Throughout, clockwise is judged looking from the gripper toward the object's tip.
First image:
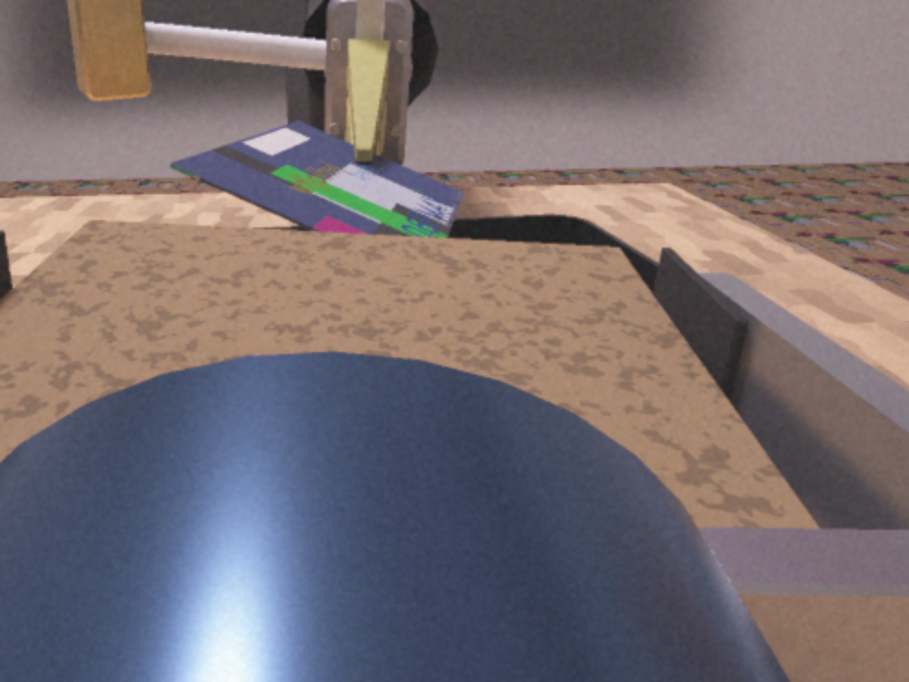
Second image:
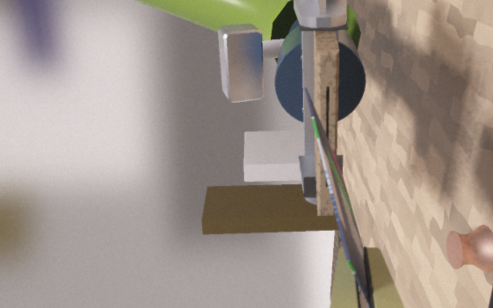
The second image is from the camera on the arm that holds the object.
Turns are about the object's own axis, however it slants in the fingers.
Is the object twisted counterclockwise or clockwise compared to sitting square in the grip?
counterclockwise
